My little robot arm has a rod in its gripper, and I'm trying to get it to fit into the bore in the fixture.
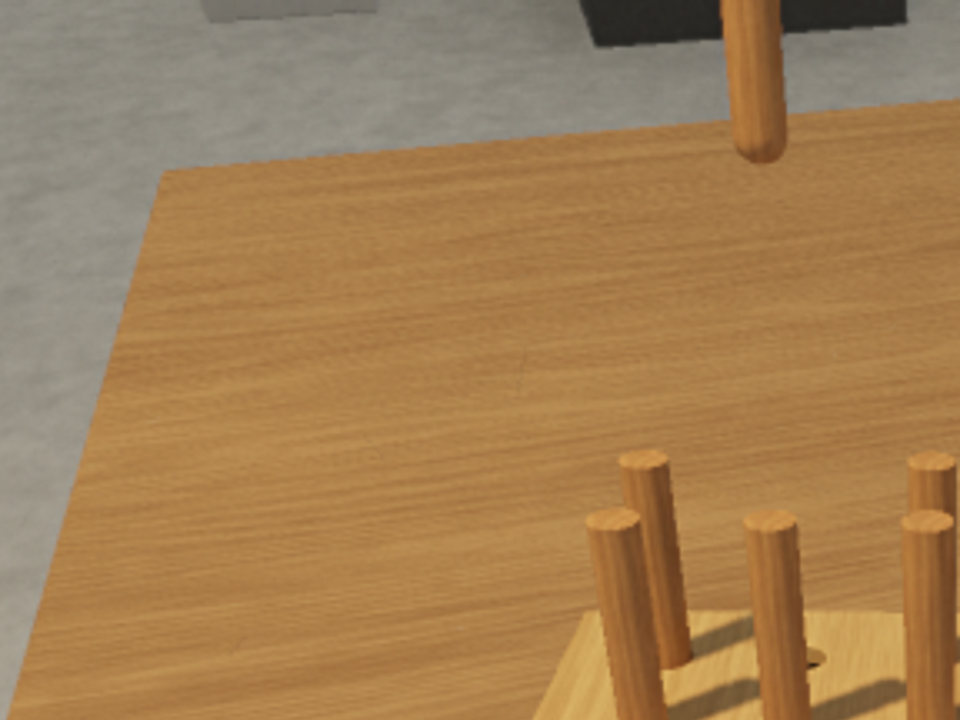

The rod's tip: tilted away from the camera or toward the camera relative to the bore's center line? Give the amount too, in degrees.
Toward, 4°
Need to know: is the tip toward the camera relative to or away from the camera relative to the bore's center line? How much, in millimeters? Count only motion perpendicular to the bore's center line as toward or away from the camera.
Toward, 1.0 mm
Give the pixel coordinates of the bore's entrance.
(803, 658)
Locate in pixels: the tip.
(762, 164)
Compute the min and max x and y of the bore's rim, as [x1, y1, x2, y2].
[779, 647, 826, 670]
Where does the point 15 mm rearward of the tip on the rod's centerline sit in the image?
(754, 54)
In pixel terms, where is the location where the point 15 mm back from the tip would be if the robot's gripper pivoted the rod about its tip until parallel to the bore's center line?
(753, 55)
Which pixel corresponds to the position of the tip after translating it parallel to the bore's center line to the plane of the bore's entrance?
(801, 661)
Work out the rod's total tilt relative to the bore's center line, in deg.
4°
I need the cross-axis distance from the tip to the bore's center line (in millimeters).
1.1 mm
